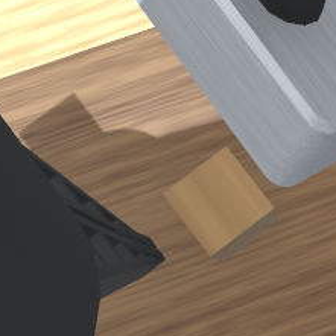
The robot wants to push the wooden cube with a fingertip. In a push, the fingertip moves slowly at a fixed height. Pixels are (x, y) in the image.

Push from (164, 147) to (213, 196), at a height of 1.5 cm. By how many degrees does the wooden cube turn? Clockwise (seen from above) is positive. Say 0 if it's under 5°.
0
